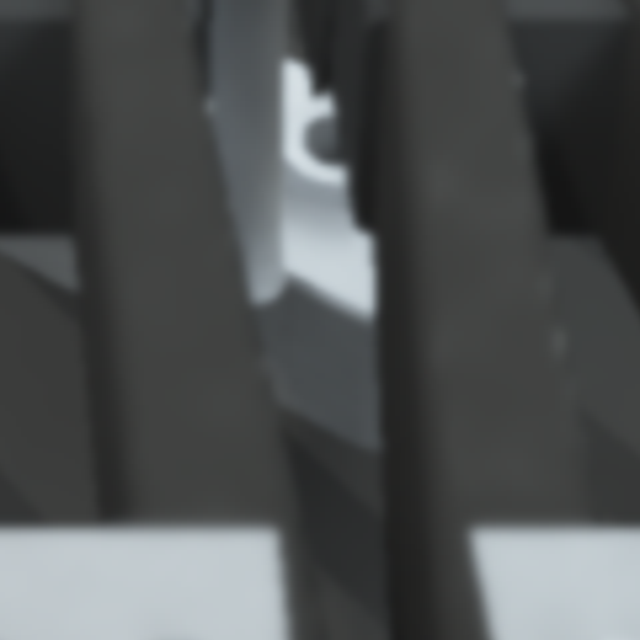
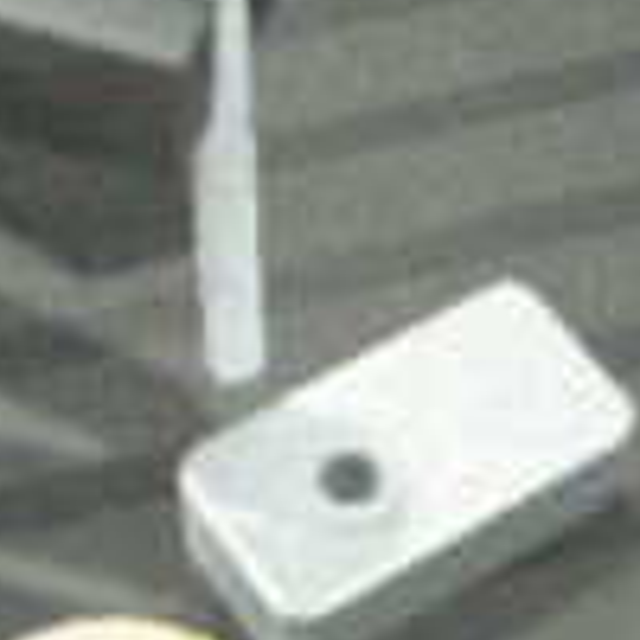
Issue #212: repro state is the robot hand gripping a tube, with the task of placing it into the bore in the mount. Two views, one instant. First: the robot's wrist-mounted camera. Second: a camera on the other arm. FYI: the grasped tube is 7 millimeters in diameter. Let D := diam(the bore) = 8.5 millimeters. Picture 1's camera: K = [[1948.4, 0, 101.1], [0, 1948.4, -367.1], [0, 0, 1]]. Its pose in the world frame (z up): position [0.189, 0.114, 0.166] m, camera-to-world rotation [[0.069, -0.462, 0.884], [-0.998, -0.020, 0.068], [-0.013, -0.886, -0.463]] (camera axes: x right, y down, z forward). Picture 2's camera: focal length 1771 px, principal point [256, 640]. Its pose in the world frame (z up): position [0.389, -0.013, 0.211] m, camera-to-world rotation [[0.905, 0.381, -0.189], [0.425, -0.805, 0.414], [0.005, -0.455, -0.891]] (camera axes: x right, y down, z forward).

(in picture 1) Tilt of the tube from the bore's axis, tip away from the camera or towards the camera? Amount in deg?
4° away
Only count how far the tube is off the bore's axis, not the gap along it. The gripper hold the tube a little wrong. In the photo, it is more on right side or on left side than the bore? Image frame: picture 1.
Left side
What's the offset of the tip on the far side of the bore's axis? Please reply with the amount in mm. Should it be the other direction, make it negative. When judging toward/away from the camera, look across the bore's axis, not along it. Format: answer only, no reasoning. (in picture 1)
-21.0
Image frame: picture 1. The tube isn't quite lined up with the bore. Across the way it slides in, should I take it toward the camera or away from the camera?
away
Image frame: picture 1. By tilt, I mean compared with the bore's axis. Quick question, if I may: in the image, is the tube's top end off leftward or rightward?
It is off 2° leftward.
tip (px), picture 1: [250, 274]
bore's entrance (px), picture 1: [340, 140]
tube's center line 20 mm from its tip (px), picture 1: [247, 125]
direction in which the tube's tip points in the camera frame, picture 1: [0.05, 0.86, 0.51]
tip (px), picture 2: [235, 360]
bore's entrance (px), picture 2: [350, 478]
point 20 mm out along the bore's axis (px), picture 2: [359, 386]
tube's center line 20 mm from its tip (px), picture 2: [228, 254]
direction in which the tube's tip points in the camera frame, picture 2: [0.04, 0.51, 0.86]
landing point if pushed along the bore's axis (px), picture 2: [235, 365]
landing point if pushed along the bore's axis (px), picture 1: [250, 282]
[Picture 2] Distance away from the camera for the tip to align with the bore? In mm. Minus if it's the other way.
-16.7
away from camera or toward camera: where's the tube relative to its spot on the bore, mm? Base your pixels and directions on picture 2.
away from camera, 16.7 mm
